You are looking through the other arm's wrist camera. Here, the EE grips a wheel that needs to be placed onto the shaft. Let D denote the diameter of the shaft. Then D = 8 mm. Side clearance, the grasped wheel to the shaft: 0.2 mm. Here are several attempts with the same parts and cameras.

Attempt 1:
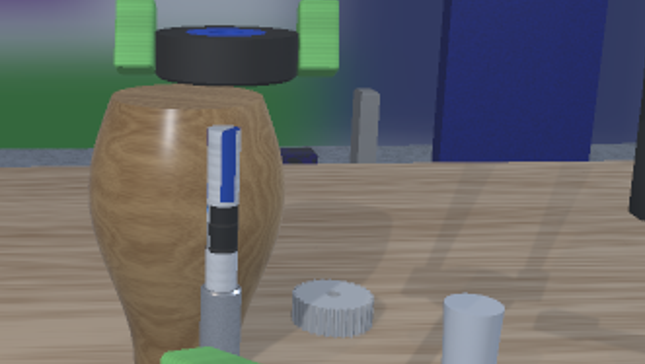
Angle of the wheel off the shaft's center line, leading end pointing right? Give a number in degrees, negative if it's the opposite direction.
0
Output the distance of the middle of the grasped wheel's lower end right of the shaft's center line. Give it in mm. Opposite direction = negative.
0
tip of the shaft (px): [224, 128]

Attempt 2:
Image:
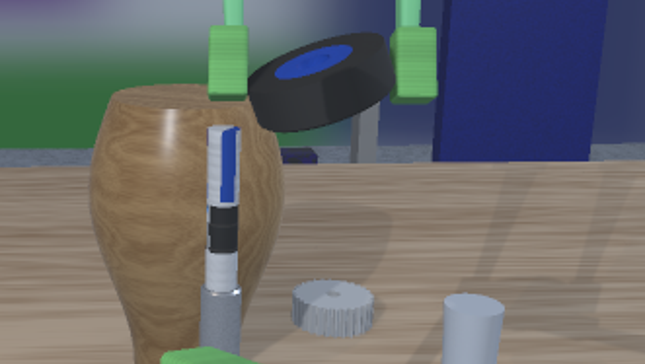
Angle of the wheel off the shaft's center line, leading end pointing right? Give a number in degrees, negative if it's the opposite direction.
20
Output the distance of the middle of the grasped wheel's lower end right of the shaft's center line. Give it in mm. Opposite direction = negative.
24
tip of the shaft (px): [224, 128]

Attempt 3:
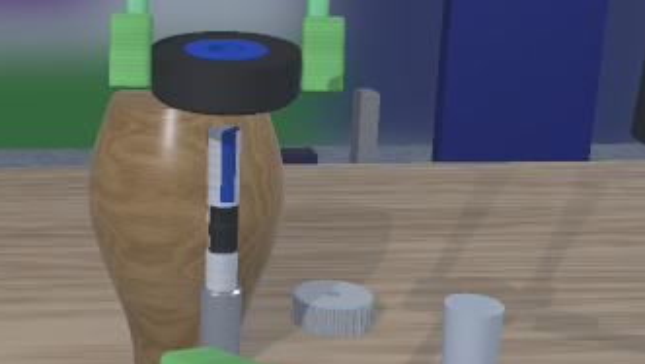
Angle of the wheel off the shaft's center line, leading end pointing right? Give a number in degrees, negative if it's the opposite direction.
-1
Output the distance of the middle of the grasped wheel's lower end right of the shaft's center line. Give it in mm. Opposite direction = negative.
0
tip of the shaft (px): [224, 128]

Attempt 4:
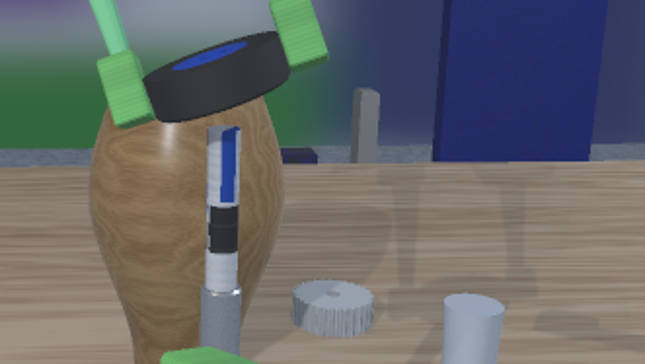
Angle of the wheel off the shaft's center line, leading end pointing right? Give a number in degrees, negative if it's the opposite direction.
20
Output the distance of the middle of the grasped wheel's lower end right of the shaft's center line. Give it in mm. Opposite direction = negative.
0
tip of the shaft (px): [224, 128]

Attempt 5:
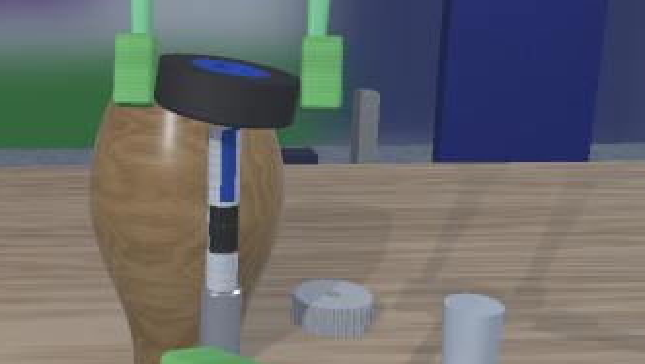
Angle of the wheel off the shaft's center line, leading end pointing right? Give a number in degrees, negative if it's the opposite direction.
-9
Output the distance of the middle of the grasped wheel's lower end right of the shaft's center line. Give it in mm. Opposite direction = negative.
0
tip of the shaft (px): [224, 128]

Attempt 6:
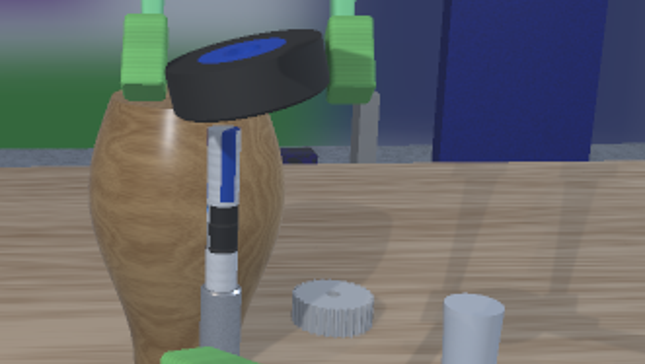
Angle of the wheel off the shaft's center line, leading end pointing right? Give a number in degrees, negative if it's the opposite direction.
13
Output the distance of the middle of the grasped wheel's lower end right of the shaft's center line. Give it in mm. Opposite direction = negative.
6
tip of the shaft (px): [224, 128]

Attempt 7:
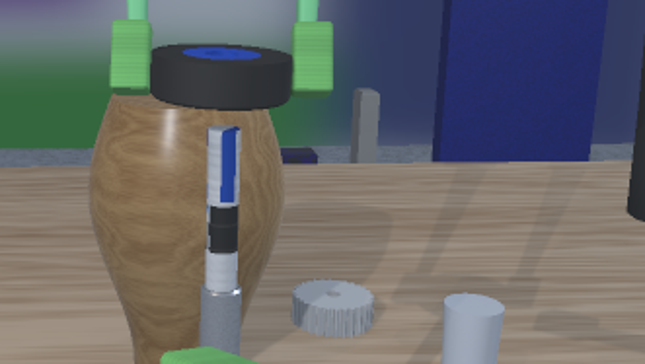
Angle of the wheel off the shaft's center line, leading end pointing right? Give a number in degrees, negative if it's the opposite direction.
-2
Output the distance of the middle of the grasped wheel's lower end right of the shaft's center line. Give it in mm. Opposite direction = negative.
-1
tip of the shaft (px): [224, 128]

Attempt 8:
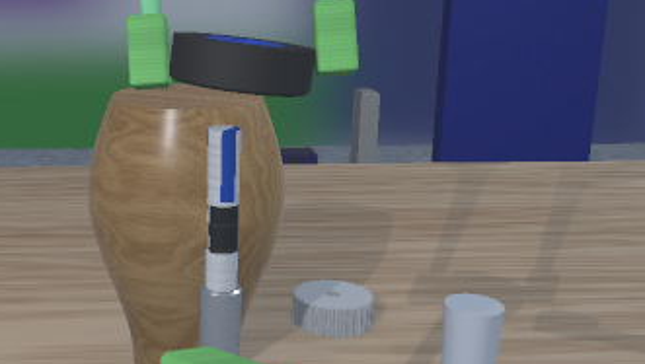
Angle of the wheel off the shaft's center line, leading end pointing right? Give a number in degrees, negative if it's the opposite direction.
-6
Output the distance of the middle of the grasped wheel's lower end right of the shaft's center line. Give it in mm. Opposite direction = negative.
3
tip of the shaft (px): [224, 128]
